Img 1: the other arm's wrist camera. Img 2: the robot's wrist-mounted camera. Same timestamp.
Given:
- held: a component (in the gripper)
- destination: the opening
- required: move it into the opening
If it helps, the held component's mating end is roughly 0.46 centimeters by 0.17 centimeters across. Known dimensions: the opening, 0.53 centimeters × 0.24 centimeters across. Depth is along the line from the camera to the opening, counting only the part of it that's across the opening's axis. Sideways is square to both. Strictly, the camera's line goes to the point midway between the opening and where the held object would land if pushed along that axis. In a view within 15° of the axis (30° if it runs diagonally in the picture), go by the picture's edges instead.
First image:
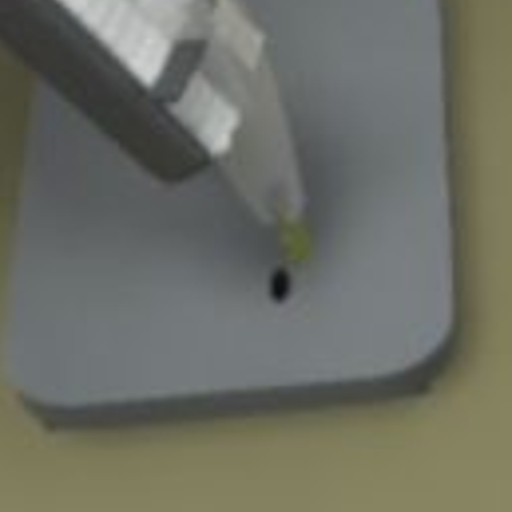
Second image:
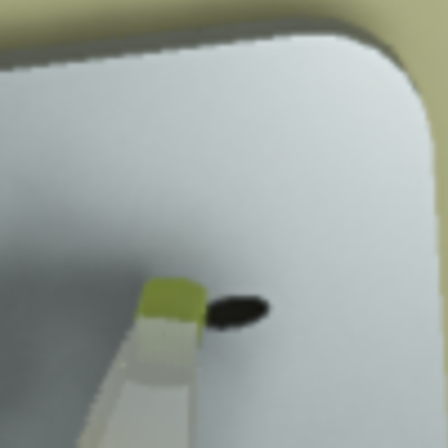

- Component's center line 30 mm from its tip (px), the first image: (201, 23)

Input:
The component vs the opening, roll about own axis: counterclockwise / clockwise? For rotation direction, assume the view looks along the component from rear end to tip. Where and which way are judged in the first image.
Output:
Clockwise
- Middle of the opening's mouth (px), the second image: (233, 312)
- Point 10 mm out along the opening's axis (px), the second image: (237, 389)
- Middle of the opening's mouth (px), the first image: (279, 285)
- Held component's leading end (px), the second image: (176, 288)

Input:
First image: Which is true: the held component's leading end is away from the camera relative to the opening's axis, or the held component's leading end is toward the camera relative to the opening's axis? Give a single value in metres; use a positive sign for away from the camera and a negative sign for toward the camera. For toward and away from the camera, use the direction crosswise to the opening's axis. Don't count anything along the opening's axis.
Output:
0.0032

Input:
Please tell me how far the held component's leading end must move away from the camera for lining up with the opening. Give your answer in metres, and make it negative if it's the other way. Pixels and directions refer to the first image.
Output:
-0.0032

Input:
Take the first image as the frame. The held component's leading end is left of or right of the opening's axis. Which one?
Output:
Right

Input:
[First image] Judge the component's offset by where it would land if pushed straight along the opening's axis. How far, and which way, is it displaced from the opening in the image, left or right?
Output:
3.2 mm right
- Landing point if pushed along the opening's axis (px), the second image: (176, 285)

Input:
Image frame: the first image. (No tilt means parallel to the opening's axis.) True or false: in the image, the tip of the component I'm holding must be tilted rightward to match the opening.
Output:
False
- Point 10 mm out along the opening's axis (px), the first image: (259, 220)
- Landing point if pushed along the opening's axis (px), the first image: (303, 258)
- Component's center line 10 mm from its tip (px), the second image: (154, 385)

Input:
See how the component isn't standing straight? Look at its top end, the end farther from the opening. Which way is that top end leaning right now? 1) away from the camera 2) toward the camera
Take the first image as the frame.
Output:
1
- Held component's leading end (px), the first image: (302, 256)

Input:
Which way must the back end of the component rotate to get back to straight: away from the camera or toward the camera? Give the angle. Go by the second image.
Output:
Toward the camera, 8°

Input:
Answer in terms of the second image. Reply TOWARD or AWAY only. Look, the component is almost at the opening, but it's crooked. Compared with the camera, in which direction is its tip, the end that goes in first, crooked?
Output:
TOWARD

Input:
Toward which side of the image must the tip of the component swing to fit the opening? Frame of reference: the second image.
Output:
Left

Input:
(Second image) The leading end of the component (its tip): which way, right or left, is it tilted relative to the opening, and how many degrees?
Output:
Right, 8°
